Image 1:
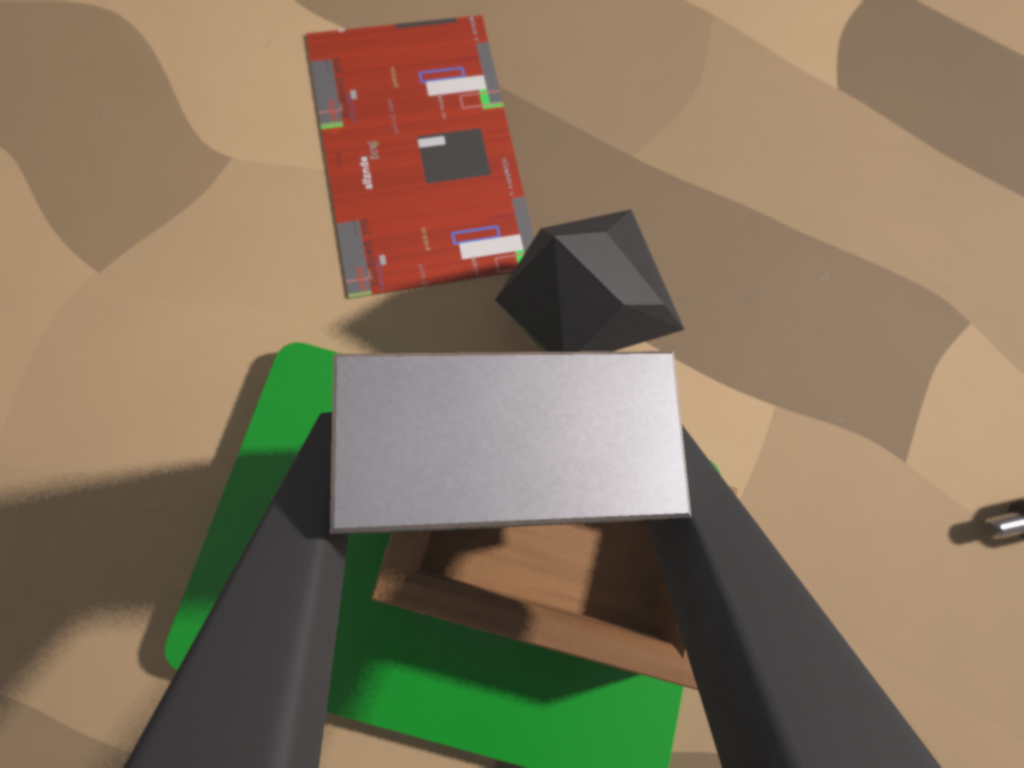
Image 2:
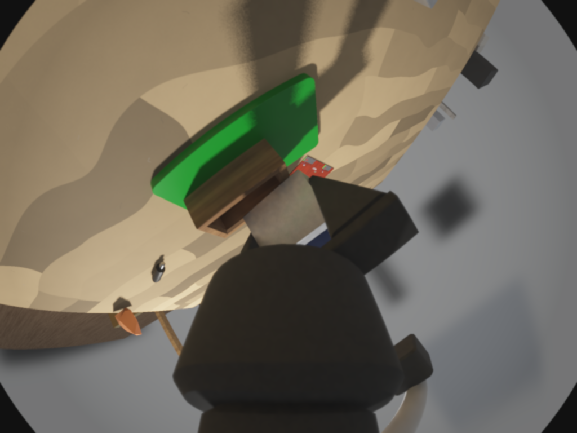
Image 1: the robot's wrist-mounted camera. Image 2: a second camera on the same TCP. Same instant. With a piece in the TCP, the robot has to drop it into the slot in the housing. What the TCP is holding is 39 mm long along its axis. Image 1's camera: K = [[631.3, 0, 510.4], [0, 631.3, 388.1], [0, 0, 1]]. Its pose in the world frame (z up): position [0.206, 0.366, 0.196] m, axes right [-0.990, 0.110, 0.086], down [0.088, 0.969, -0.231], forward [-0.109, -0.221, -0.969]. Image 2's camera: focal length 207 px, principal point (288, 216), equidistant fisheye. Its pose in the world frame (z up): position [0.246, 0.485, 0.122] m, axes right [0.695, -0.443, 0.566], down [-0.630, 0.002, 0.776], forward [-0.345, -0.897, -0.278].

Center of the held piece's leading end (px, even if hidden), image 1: (489, 464)
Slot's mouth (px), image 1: (562, 541)
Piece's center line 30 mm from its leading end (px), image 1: (506, 444)
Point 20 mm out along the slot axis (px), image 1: (581, 541)
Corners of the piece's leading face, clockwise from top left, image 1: (363, 408), (604, 403), (614, 519), (362, 530)
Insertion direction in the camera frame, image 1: [-0.09, 0.23, 0.97]
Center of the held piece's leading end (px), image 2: (276, 196)
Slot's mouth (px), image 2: (250, 206)
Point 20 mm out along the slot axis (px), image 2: (265, 229)
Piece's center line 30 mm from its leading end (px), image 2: (299, 229)
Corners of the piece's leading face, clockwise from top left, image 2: (243, 216), (297, 169), (309, 177), (261, 218)
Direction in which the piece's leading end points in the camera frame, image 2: [-0.53, -0.80, 0.27]
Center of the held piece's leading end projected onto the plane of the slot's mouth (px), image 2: (275, 195)
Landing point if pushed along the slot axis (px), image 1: (489, 464)

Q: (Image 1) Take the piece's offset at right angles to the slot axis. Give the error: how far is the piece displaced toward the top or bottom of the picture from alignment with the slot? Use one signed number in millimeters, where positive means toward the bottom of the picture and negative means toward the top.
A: -15.8 mm

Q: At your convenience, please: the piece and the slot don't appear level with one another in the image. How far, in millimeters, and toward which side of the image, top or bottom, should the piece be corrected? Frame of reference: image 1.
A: Toward the bottom, 15.8 mm

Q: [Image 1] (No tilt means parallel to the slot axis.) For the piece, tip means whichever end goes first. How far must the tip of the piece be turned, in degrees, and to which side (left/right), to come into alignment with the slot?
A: 2.3 degrees, right

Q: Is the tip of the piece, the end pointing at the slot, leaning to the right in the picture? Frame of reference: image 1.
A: No

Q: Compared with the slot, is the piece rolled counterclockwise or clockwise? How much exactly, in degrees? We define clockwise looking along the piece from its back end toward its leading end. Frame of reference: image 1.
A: Counterclockwise, 18.0°

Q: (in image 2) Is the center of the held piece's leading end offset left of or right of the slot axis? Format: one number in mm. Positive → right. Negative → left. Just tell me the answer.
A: 19.6

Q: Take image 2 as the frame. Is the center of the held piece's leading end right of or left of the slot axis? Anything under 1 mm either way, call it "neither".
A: Right

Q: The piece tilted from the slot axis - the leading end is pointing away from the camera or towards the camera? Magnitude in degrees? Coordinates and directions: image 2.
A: Towards, 0.4°
